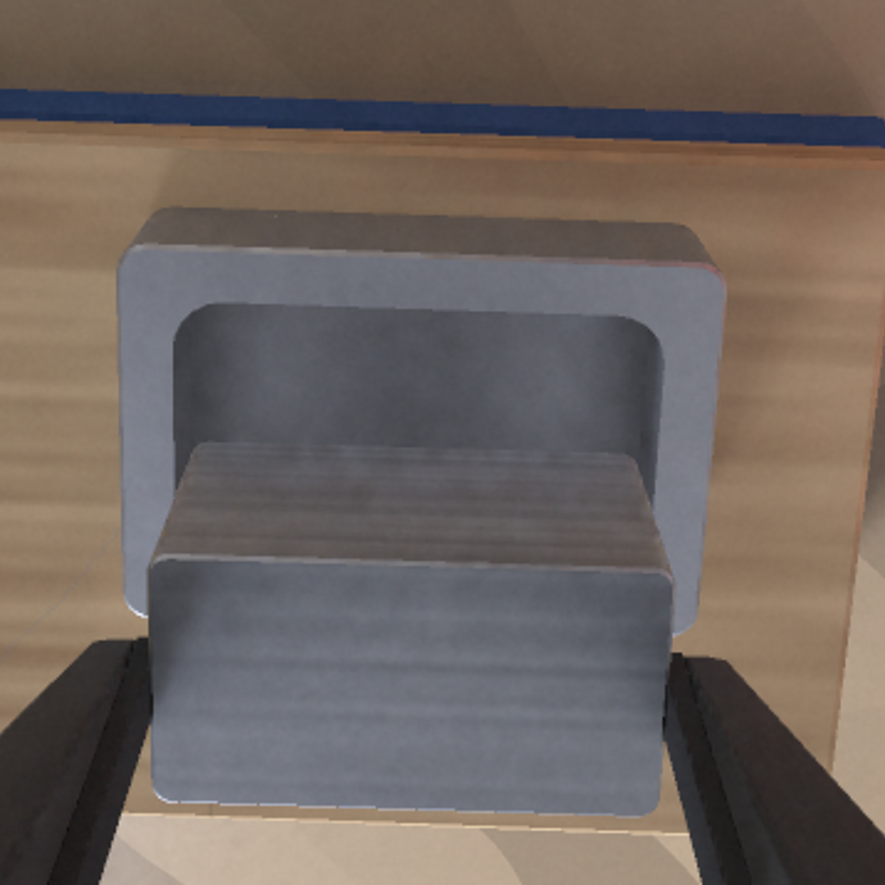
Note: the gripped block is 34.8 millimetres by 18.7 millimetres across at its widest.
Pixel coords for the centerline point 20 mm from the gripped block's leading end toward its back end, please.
(408, 681)
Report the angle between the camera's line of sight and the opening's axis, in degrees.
21°
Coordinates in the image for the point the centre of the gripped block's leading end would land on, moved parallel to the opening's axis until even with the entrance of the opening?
(412, 512)
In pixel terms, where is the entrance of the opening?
(415, 448)
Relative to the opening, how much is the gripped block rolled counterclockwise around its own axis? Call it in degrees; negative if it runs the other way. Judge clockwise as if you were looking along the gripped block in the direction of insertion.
0
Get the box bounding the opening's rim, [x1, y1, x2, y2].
[172, 300, 668, 589]
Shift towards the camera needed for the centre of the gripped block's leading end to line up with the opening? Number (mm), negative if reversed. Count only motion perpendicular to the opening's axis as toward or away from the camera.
6
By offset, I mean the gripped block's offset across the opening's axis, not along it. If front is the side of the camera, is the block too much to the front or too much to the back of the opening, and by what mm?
Too much to the back, 6 mm.
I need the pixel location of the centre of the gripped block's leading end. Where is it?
(411, 556)
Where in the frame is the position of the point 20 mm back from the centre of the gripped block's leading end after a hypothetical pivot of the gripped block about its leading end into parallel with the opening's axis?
(408, 681)
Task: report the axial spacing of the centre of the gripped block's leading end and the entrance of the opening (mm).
9 mm
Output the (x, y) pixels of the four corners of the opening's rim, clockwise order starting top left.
(172, 300), (668, 317), (646, 589), (175, 572)
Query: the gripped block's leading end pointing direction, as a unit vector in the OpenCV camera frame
[0.02, -0.29, 0.96]
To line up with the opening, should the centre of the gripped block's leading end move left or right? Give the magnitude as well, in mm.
0 mm
